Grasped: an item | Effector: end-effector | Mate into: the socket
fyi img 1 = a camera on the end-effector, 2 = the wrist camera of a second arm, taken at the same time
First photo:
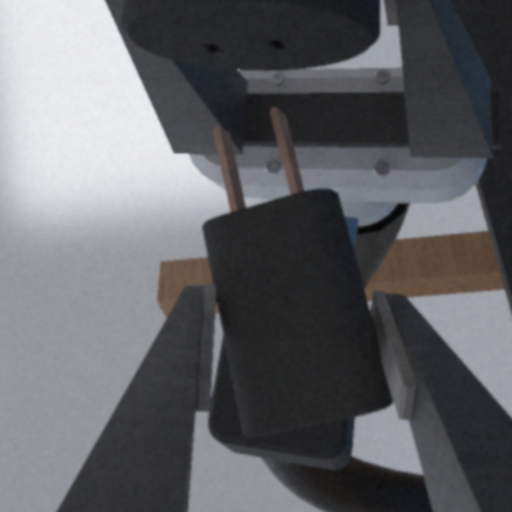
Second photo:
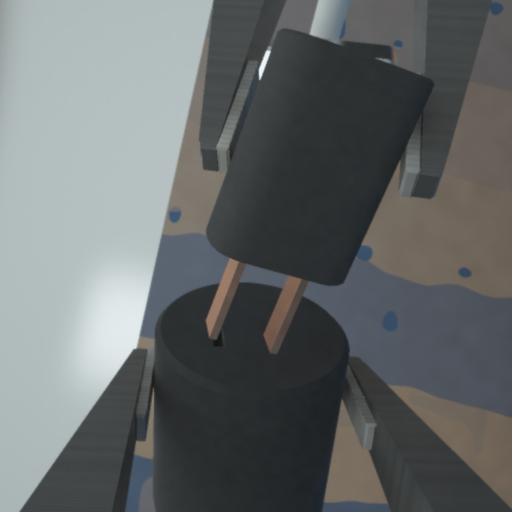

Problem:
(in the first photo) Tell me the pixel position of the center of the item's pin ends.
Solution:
(248, 120)
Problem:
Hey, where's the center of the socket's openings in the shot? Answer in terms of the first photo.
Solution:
(245, 47)
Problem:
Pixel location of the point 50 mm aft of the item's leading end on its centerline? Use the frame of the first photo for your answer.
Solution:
(308, 374)
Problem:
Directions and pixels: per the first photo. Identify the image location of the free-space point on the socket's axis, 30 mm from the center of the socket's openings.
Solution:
(238, 209)
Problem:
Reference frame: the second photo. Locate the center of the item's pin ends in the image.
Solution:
(240, 338)
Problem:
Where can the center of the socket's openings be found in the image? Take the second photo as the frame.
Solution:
(244, 337)
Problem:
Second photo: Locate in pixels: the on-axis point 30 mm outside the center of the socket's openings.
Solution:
(255, 220)
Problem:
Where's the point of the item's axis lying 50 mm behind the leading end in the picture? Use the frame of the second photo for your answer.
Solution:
(338, 99)
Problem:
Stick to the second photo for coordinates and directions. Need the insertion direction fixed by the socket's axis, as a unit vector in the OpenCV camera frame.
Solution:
[-0.04, 0.93, 0.36]
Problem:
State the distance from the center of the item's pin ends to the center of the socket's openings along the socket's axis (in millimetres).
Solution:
10.9 mm
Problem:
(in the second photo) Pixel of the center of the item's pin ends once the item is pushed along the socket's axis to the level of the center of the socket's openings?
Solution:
(236, 382)
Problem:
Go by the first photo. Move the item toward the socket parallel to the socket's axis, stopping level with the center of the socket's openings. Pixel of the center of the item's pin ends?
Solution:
(250, 69)
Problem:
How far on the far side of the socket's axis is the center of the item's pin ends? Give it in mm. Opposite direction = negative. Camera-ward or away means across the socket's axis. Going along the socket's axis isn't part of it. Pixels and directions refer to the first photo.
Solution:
16.3
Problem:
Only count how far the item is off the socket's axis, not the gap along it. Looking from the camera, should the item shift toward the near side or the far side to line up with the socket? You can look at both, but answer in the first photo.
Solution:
Near side
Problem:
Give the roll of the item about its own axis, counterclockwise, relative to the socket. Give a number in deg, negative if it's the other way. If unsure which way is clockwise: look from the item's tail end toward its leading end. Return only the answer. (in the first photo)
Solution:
2
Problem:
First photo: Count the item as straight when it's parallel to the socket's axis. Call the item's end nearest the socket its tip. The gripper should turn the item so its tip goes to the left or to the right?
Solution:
So the tip goes to the right.
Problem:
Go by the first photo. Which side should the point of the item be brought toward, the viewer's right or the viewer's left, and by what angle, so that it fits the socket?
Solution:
The viewer's right, 15°
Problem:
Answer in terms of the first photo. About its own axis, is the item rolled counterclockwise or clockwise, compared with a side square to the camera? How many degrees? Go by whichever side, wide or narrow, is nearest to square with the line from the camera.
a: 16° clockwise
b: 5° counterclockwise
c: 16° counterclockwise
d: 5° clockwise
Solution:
c
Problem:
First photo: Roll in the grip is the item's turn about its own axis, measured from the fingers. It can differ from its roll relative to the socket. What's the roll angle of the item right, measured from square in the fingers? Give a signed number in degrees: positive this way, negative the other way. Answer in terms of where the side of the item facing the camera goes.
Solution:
-22
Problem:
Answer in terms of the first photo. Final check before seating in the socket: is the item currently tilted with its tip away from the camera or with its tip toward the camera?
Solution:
It is tilted with its tip 8° away from the camera.
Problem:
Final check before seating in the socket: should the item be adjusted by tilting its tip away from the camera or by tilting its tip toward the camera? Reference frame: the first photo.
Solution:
It should be adjusted by tilting its tip 8° toward the camera.
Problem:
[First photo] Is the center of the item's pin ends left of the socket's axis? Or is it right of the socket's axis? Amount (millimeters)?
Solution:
right, 1.2 mm
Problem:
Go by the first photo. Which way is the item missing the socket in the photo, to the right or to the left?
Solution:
It's missing it to the right.
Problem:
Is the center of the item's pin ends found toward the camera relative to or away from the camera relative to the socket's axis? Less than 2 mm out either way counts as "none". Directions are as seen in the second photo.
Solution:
toward
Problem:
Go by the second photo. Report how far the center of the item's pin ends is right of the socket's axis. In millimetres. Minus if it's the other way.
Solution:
-1.0
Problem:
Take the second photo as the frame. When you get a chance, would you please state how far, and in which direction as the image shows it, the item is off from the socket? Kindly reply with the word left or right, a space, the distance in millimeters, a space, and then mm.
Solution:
left 1.0 mm
